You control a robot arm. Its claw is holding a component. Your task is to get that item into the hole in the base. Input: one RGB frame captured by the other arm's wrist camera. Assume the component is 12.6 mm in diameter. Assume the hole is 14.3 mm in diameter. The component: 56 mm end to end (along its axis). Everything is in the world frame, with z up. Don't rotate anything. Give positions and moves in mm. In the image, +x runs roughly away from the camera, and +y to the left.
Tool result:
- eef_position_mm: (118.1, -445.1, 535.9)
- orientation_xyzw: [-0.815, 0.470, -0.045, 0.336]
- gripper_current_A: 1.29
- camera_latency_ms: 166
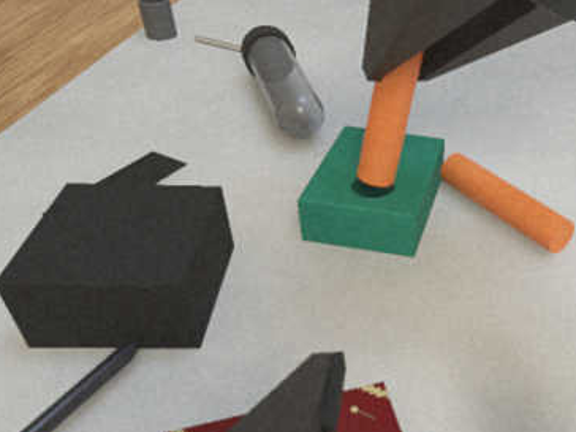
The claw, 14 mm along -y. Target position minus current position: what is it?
(0.0, -14.0, 0.0)
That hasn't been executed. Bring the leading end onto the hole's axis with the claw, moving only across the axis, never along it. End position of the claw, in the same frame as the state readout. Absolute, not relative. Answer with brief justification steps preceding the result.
Now at (118.1, -445.1, 535.9)
Move by (-0.7, 1.0, 0.0)
x: 118.1 - 0.7 = 117.4
y: -445.1 + 1.0 = -444.1
z: 535.9 + 0.0 = 535.9
=> (117.4, -444.1, 535.9)
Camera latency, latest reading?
166 ms
